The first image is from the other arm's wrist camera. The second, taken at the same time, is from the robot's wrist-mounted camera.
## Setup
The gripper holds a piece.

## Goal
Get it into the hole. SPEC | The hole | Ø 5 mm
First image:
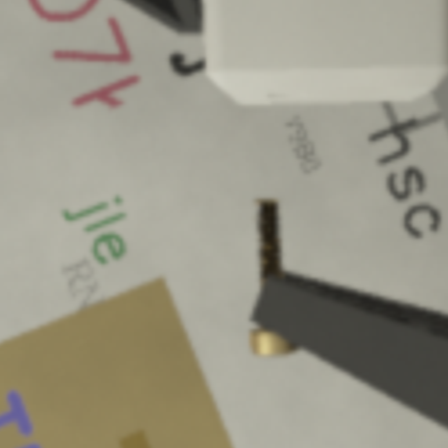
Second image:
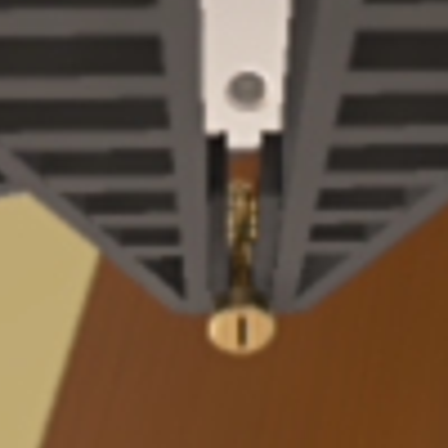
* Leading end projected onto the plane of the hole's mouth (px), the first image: x=264, y=96
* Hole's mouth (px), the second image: x=248, y=91
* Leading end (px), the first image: x=267, y=198
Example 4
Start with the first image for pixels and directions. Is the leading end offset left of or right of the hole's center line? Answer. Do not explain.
Left
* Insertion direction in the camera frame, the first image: [-0.02, -0.99, -0.16]
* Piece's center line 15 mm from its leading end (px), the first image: x=272, y=297
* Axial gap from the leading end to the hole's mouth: 15 mm
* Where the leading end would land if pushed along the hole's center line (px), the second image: x=232, y=113
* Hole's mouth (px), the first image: x=286, y=96
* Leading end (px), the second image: x=236, y=193
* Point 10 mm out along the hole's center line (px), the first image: x=288, y=164
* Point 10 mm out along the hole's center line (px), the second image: x=251, y=145
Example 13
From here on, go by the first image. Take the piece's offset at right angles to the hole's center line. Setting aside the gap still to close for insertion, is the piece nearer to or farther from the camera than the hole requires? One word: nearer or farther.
nearer
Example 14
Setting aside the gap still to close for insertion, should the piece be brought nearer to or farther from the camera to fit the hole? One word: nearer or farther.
farther
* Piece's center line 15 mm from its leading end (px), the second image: x=239, y=280
